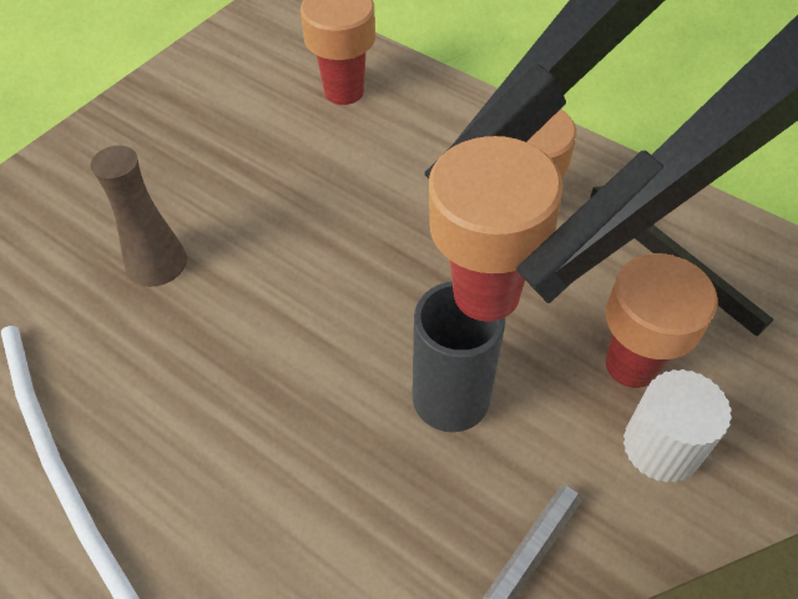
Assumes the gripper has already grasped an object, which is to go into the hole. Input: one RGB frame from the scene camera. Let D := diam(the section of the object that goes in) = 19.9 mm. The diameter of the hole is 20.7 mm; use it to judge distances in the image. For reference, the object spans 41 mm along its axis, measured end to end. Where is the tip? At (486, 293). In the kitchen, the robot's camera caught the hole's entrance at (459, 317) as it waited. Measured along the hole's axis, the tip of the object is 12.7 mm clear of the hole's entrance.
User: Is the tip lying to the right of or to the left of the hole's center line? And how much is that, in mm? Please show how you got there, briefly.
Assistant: Tip at (486, 293), hole at (459, 317)
Gap along the axis ≈ 12.7 mm
Pushed straight in, it lands at (482, 321)
Its miss has a component of 23.4 px to the right
Scale that way ≈ 3.79 px/mm
Offset = 23.4 / 3.79 = 6.2 mm
Answer: 6.2 mm right
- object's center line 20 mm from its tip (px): (490, 243)
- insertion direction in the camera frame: [0.00, 0.58, 0.82]
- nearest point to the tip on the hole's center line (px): (462, 289)
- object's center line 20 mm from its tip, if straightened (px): (494, 243)
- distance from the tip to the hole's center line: 6.2 mm
